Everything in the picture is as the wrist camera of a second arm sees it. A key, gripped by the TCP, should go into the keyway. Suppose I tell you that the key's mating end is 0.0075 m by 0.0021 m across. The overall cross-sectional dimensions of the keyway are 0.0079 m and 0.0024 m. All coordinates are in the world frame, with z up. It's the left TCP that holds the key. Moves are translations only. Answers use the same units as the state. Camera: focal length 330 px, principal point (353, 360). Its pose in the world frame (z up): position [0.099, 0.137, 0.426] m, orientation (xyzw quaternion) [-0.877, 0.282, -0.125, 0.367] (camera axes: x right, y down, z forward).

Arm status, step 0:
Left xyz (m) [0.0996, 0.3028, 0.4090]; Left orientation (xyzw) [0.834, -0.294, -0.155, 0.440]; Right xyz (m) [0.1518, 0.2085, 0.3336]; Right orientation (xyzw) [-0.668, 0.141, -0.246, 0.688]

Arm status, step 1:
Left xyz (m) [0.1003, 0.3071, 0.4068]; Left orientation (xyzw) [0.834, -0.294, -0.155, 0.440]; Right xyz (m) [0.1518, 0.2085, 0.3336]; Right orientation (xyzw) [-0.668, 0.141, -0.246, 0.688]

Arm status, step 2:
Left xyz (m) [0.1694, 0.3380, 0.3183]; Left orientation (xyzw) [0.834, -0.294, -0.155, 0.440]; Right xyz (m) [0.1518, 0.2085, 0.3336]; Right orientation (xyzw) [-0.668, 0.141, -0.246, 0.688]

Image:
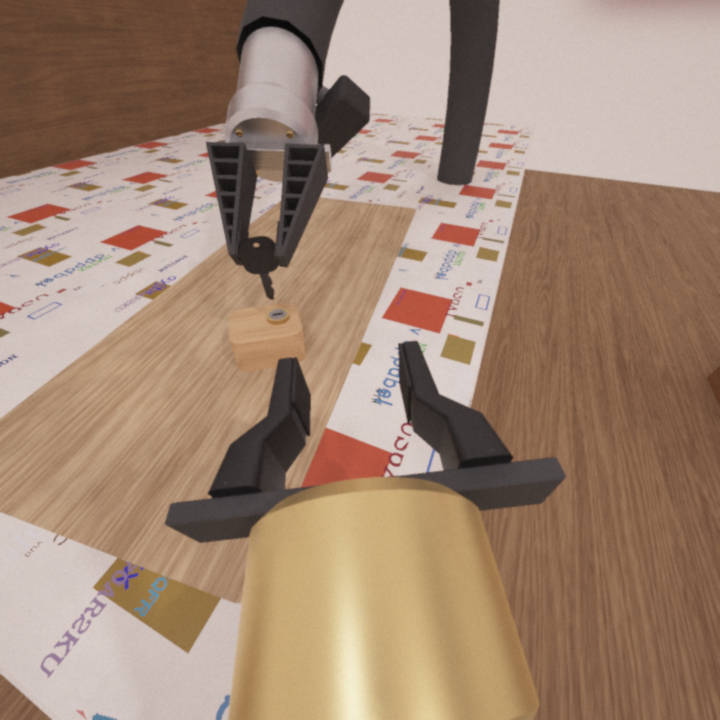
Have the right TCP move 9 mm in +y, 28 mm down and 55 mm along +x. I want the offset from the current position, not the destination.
[0.0550, 0.0090, -0.0280]

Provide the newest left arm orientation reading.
[0.834, -0.294, -0.155, 0.440]

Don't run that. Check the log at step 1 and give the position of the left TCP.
[0.1003, 0.3071, 0.4068]
